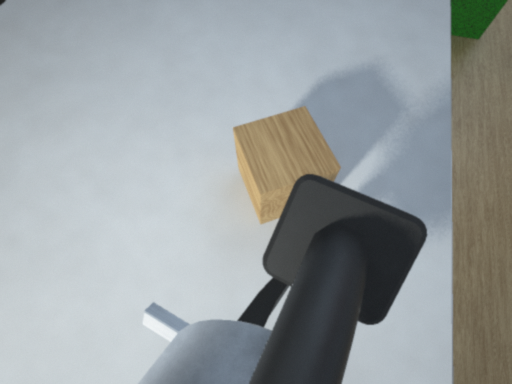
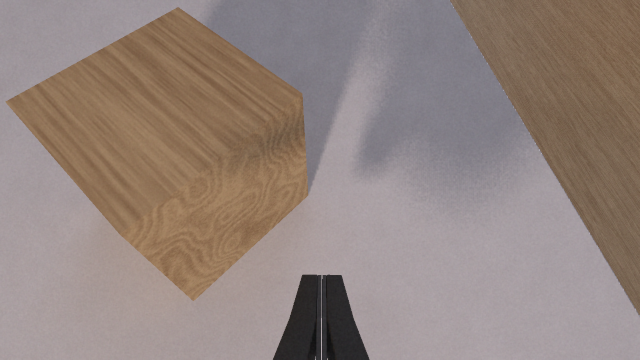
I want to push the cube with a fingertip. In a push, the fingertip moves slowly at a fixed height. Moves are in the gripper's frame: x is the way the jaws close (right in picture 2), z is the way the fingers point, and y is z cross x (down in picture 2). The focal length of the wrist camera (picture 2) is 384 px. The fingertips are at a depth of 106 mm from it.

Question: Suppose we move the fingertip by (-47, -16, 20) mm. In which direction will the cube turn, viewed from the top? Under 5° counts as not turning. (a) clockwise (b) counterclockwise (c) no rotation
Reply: a

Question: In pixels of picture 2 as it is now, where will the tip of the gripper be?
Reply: (171, 207)

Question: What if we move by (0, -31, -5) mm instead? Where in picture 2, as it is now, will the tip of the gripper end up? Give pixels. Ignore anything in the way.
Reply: (322, 192)

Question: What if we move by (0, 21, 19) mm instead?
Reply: (321, 308)
